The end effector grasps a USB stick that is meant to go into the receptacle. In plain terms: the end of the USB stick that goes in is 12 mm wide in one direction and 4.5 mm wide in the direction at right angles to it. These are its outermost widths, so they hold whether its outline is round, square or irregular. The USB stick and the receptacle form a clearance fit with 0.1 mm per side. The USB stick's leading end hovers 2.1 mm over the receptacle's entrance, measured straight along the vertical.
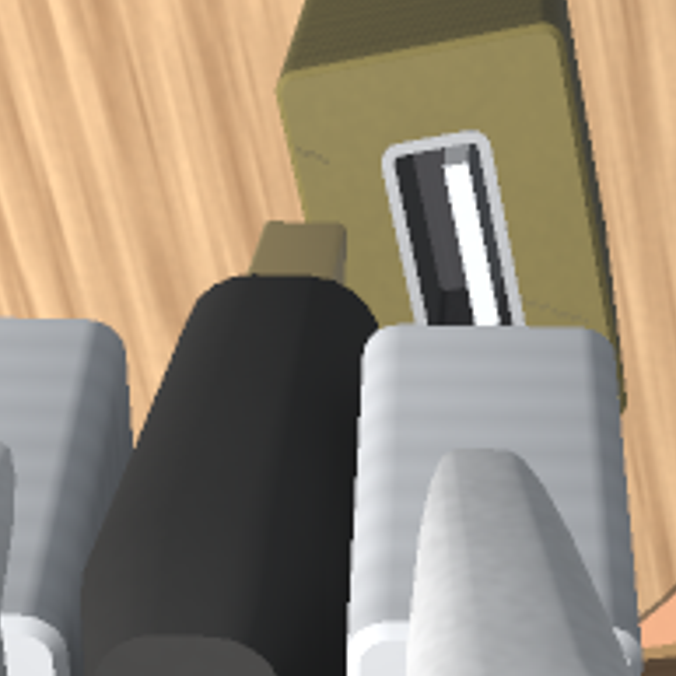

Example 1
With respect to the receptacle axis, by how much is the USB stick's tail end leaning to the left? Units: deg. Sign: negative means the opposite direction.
1

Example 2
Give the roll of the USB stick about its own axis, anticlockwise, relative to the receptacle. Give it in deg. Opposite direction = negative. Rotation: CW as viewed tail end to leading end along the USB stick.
-12

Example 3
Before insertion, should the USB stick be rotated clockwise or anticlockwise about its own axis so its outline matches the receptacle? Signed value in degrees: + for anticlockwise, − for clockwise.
12

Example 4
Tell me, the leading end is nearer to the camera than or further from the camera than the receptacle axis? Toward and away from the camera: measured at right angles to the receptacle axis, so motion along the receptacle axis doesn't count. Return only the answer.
further

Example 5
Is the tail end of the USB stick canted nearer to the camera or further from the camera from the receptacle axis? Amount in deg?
nearer, 1°

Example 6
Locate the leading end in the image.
x=305, y=325

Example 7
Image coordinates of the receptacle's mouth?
x=456, y=254

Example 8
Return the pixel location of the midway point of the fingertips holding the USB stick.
x=250, y=469

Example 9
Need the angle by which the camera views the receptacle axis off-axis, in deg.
19°

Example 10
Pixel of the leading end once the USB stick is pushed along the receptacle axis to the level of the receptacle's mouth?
x=308, y=312
